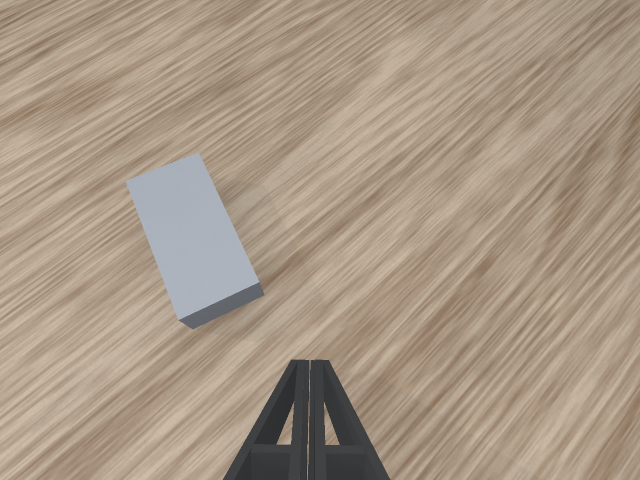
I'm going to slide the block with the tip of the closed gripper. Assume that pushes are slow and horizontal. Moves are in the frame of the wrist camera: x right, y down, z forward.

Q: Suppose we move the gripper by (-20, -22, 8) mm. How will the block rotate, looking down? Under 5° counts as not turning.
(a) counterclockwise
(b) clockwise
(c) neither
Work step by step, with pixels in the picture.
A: The push goes from (309, 375) to (236, 286).
In the picture, it goes mostly up.
The center of mass is at (195, 238).
The push's line passes through the center of mass.
Pushing up, through the center of mass, slides it with almost no turn.
Answer: c
